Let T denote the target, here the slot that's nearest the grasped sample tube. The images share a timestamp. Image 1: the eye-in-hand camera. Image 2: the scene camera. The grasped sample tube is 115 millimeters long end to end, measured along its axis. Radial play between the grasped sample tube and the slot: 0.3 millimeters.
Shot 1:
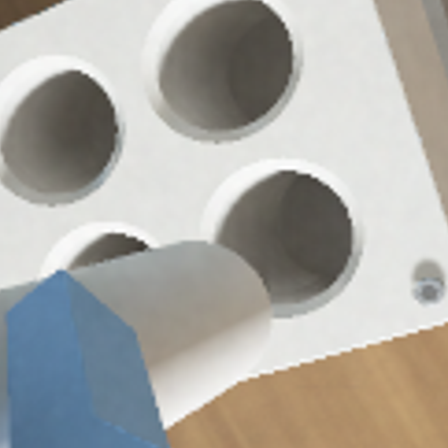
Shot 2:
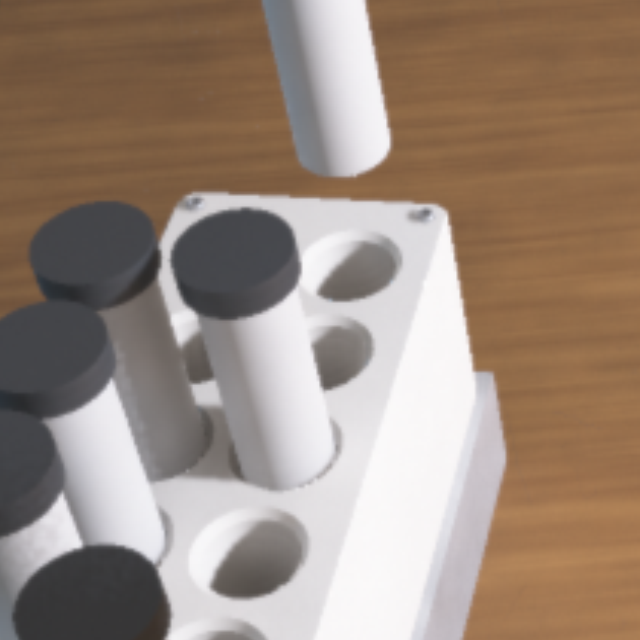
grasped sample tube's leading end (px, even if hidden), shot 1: [193, 317]
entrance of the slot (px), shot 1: [279, 239]
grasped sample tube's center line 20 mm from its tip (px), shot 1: [152, 335]
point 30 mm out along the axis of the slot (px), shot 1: [234, 254]
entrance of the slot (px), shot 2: [349, 265]
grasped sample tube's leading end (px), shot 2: [344, 150]
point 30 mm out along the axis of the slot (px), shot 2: [330, 176]
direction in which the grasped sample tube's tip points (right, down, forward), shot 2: [0.03, 0.72, 0.69]
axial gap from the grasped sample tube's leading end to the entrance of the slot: 43.2 mm
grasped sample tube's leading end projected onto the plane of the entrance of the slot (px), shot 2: [371, 279]
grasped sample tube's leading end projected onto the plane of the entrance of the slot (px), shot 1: [263, 286]
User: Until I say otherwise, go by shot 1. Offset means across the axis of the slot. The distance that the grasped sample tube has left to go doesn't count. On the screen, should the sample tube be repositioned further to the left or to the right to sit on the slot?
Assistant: It should be repositioned further to the right.
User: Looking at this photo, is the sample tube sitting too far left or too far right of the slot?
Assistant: It's sitting too far left.
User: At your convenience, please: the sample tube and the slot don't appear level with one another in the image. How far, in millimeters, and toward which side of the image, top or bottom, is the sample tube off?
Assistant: Toward the bottom, 8.1 mm
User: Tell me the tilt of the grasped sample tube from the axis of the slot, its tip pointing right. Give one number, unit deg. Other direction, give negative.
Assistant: 0
